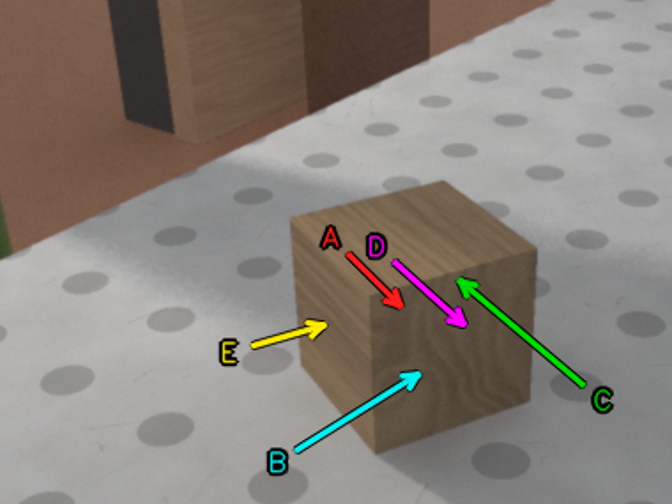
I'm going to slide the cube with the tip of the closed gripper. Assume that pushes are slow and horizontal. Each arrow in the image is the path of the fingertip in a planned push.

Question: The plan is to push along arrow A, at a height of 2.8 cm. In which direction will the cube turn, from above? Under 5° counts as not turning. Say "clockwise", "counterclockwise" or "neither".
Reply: neither
